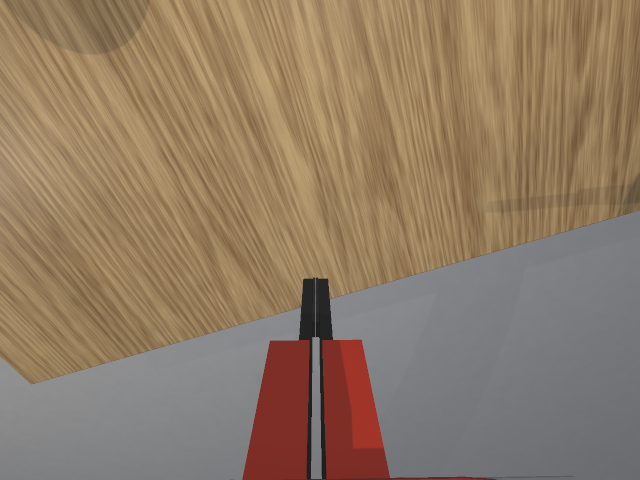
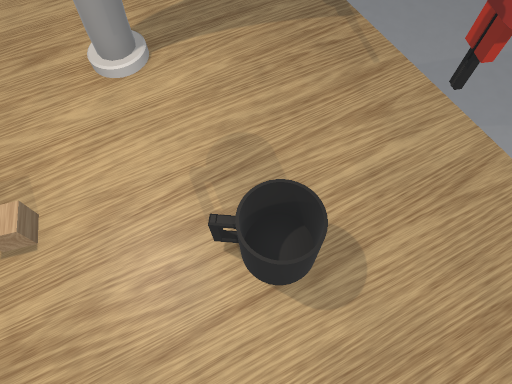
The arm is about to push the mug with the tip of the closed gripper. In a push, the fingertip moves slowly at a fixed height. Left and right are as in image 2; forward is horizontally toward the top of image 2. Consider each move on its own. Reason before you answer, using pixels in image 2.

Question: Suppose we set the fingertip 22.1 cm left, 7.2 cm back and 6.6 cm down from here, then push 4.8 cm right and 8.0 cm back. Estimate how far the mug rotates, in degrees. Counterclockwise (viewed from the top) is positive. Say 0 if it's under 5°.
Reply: Center of mass: [274, 236]
Path: [255, 175] to [300, 238]
Looking along the push, its line passes 2.4 cm left of the center of mass.
Pushing on the left turns it clockwise.
Answer: -46

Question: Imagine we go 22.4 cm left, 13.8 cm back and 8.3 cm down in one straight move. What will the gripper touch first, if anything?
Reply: Path of the gripper's tip: [454, 85] to [252, 232]
Height above the table: 9.2 cm to 0.9 cm
After 20.3 cm, a finger hits the mug at [308, 188].
Answer: The mug

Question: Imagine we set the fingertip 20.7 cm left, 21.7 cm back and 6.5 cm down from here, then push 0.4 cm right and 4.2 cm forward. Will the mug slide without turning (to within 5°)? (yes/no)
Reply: Center of mass: [274, 236]
Path: [269, 301] to [272, 260]
The line of the push goes through the center of mass.
That leaves almost no lever to turn it.
Answer: yes

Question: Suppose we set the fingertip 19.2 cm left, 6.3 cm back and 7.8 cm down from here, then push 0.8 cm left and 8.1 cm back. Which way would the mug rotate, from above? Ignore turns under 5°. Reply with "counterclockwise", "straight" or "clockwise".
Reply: Center of mass: [274, 236]
Path: [279, 173] to [274, 235]
Looking along the push, its line passes 0.1 cm left of the center of mass.
That leaves almost no lever to turn it.
Answer: straight

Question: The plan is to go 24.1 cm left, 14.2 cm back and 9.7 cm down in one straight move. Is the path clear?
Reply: Path of the gripper's tip: [454, 85] to [238, 240]
Height above the table: 9.2 cm to -0.5 cm
After 20.6 cm, a finger hits the mug at [304, 185].
Answer: No
